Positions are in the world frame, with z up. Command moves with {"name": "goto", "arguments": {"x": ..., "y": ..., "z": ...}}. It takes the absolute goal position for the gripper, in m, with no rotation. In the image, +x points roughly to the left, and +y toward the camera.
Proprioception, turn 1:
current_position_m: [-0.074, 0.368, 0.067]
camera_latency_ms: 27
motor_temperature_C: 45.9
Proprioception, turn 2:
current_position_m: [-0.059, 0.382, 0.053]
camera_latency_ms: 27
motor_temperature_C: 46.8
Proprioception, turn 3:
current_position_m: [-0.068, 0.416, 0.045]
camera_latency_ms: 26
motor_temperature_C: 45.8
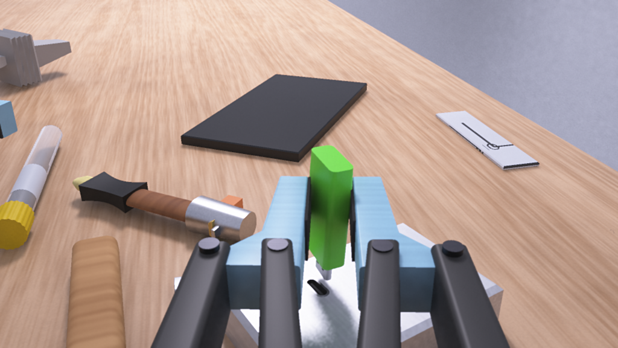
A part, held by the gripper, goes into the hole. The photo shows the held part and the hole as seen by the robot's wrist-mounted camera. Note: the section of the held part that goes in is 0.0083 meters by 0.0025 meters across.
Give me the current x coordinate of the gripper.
-0.068 m
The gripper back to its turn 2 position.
{"name": "goto", "arguments": {"x": -0.059, "y": 0.382, "z": 0.053}}
